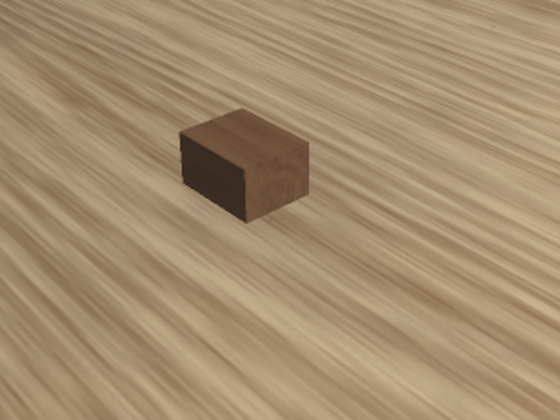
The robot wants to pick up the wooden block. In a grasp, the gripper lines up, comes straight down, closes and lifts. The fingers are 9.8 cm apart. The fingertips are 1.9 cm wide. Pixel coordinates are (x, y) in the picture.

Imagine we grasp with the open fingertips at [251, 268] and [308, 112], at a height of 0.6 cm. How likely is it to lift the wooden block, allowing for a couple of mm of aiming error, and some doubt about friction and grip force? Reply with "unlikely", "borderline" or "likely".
borderline
